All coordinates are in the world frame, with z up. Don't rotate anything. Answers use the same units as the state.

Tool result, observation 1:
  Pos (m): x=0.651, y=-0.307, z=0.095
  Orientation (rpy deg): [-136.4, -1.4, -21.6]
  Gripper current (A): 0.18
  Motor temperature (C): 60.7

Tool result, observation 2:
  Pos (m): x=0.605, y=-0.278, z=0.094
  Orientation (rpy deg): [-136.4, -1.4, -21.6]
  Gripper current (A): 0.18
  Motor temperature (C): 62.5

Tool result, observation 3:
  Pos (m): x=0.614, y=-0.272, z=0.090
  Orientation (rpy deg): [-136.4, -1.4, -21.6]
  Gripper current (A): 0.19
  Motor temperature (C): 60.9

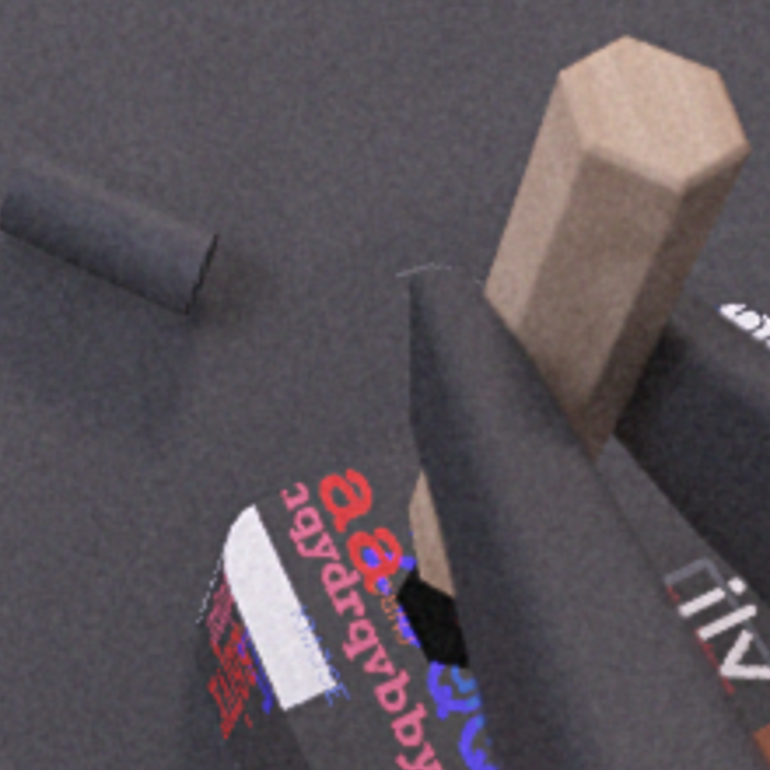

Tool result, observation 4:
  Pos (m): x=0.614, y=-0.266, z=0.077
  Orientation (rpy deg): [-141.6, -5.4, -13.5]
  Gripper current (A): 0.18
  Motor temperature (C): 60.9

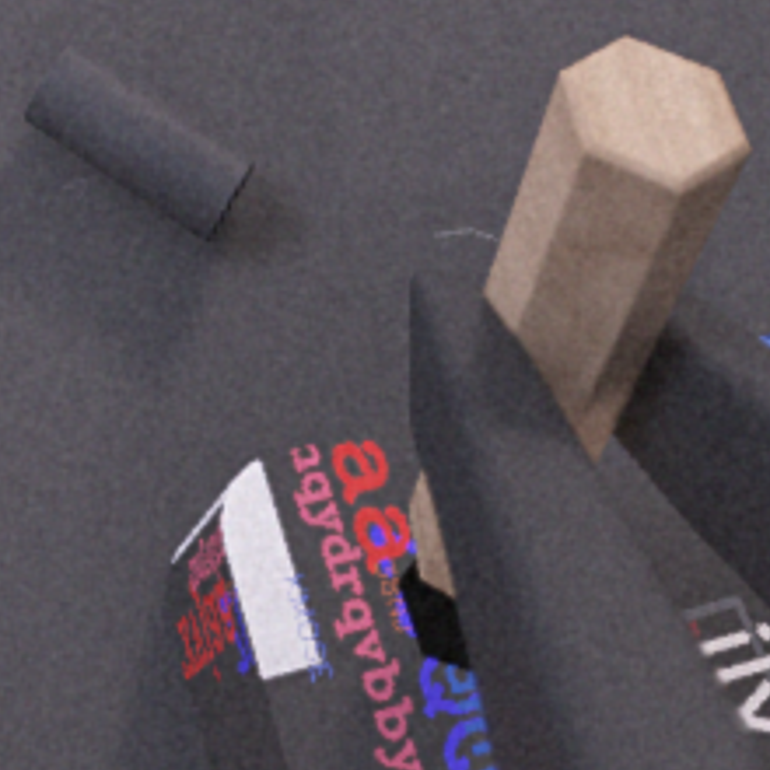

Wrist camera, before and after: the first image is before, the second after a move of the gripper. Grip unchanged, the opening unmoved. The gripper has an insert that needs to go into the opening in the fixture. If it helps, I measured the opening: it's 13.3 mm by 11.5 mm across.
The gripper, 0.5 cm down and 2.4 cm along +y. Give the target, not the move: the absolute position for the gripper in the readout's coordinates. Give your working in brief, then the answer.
Now at x=0.614, y=-0.266, z=0.077
Move by x=0.000, y=0.024, z=-0.005
x: 0.614 + 0.000 = 0.614
y: -0.266 + 0.024 = -0.242
z: 0.077 - 0.005 = 0.072
Final answer: x=0.614, y=-0.242, z=0.072
